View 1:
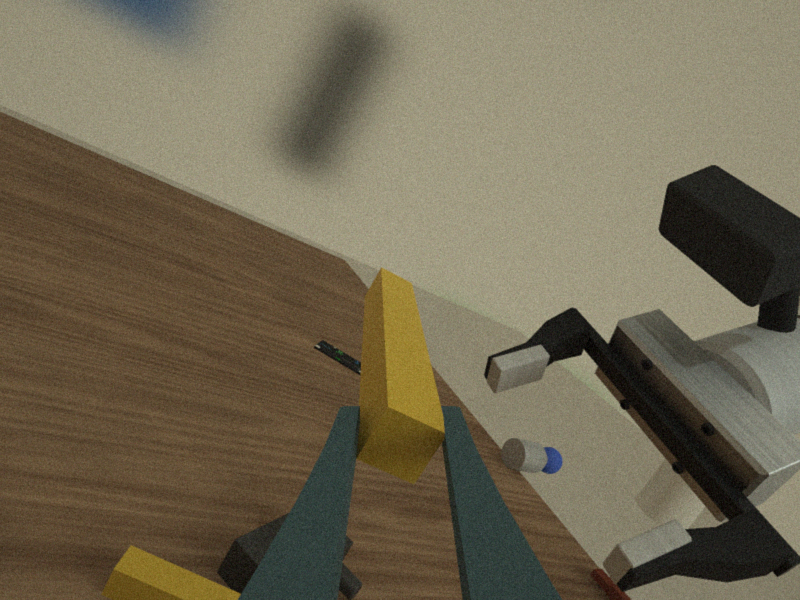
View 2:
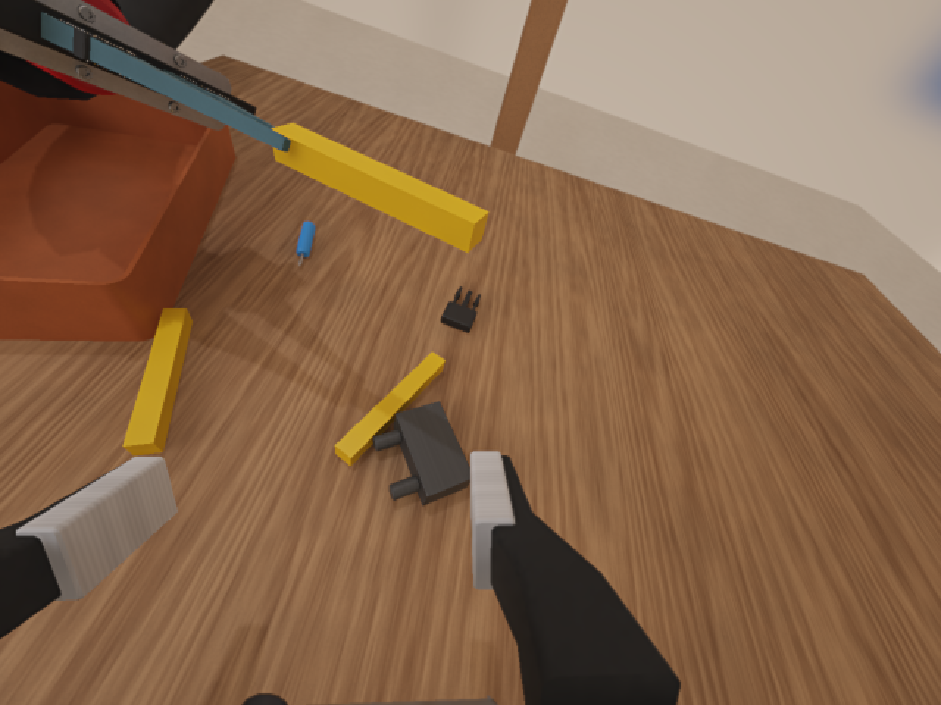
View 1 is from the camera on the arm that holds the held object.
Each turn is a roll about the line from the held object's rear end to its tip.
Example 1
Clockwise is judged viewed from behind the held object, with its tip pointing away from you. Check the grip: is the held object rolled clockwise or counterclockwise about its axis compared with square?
Clockwise
